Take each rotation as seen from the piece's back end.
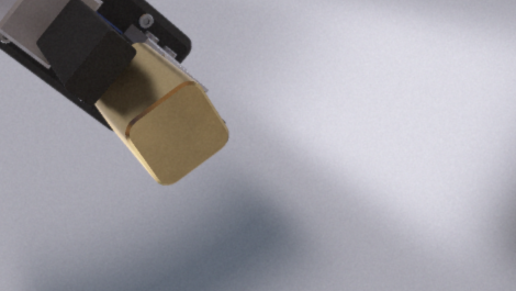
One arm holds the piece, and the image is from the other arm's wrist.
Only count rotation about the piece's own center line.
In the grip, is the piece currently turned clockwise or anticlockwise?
anticlockwise
